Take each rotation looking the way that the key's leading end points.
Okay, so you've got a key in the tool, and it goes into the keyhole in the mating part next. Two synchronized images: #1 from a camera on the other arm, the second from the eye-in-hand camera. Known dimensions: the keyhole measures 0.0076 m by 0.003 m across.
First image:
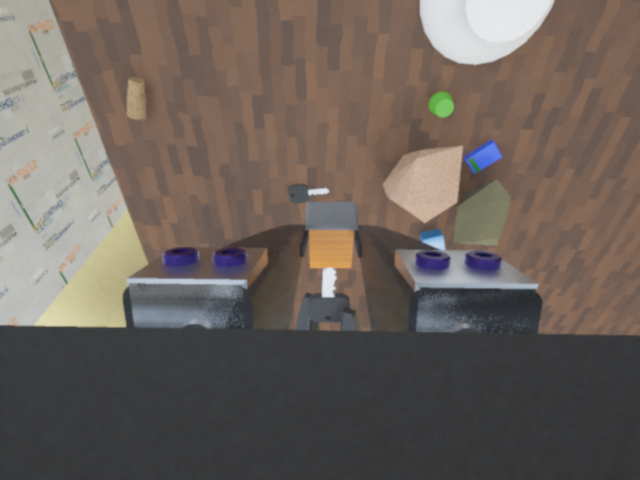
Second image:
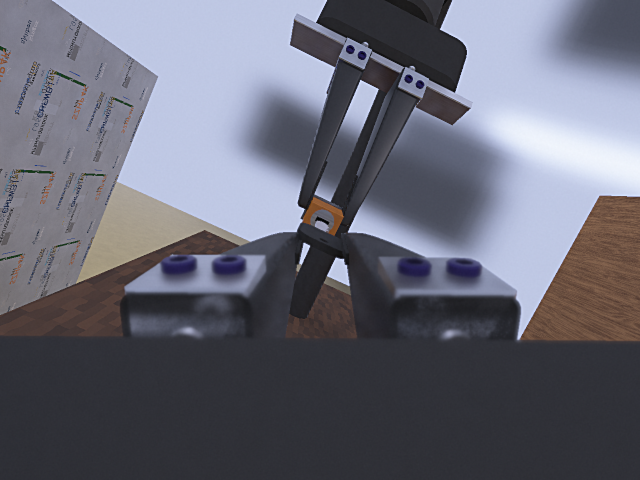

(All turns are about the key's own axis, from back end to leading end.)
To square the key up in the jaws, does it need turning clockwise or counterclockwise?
counterclockwise
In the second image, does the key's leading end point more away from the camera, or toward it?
away
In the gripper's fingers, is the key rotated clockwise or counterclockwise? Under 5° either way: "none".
clockwise
